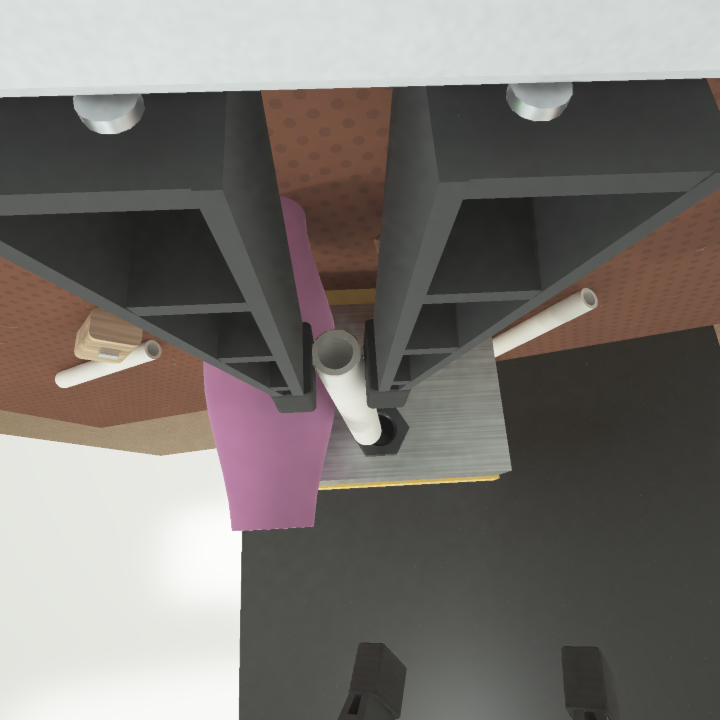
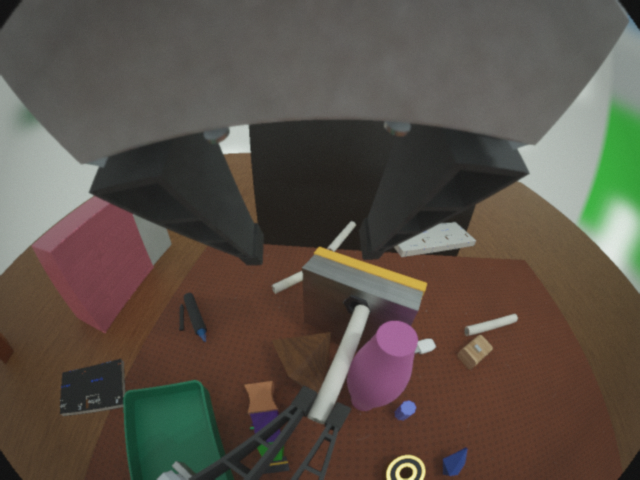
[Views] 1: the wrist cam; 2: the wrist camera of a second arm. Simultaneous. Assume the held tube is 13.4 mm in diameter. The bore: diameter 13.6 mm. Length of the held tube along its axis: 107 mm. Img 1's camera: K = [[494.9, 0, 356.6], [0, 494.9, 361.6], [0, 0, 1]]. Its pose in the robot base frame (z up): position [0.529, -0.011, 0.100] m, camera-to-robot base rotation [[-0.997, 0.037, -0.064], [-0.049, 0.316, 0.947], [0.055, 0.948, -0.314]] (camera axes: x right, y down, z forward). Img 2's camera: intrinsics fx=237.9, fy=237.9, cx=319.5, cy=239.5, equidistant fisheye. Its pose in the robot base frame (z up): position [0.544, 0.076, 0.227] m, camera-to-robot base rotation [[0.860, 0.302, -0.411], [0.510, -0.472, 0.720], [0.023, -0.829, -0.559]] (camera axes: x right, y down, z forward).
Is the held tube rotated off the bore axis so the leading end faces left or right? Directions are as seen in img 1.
Right

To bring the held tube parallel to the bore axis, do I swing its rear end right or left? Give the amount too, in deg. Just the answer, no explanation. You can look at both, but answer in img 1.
6° right

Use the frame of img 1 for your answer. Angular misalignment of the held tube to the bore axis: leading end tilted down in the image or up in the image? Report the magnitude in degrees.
0°

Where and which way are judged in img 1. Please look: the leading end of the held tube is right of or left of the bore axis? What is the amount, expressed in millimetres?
6.0 mm left

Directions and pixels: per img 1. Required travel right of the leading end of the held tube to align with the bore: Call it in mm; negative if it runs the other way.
6.0
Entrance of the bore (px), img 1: [379, 428]
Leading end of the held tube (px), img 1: [366, 430]
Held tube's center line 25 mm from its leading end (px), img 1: [362, 419]
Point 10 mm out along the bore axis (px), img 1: [381, 424]
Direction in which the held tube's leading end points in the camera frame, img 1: [0.09, 0.32, 0.94]
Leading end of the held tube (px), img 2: [362, 310]
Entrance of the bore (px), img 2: [356, 307]
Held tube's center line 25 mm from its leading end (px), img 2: [354, 331]
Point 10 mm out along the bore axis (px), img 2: [352, 315]
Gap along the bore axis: 0.9 mm
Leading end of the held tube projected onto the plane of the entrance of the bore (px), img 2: [362, 309]
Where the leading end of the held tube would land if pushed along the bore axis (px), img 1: [366, 431]

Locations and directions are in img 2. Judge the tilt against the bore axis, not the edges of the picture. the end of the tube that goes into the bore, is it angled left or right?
left

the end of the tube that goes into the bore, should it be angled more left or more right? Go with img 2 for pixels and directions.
right

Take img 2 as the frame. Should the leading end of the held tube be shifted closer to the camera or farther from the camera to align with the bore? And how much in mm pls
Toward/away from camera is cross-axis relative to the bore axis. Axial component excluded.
1.9 mm farther

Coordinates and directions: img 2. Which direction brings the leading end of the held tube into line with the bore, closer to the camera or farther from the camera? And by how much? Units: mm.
1.9 mm farther
